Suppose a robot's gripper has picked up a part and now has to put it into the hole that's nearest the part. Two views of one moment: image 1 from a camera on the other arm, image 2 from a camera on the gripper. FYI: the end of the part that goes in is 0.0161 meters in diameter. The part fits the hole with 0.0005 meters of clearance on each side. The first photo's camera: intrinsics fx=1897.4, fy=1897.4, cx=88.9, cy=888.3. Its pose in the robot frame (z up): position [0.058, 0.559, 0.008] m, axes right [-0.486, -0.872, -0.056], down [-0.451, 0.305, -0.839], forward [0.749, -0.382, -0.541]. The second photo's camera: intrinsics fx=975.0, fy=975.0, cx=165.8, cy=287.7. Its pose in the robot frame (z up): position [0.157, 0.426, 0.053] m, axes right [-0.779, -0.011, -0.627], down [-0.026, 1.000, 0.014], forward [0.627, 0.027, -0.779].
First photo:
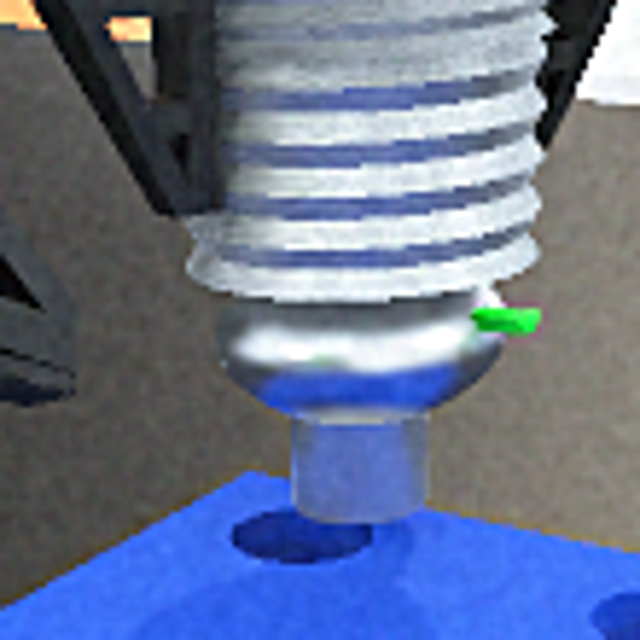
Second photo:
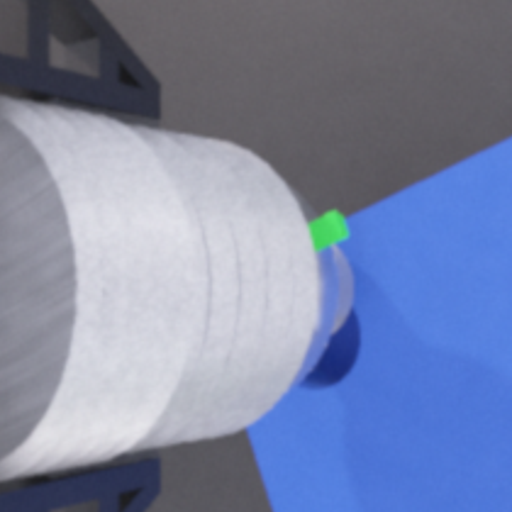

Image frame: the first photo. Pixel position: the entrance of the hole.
[301, 535]
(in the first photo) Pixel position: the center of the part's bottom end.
[359, 503]
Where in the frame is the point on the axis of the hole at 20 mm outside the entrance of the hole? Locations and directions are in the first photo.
[302, 369]
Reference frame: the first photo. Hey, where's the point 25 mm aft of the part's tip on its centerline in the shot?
[359, 289]
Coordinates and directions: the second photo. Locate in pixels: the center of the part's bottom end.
[310, 288]
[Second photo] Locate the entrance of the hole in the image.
[311, 335]
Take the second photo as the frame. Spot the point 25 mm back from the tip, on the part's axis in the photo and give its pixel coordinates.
[207, 288]
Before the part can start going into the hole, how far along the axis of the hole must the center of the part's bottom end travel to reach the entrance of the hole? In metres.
0.003 m
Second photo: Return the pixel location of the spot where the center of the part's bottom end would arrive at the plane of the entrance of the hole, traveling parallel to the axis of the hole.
[319, 287]
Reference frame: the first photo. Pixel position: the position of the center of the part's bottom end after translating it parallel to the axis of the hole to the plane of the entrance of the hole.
[358, 523]
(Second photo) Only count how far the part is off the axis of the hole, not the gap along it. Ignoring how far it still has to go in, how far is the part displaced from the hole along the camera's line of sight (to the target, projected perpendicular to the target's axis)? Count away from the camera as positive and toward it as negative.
-2 mm
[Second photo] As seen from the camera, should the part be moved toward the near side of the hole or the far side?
far
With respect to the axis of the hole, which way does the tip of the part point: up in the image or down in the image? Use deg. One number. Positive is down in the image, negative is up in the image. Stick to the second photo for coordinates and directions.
1
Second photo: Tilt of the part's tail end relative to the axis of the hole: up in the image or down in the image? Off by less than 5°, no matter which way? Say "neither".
neither
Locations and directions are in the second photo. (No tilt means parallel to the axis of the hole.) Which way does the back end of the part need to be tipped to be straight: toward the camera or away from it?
The back end needs to be tipped toward the camera.
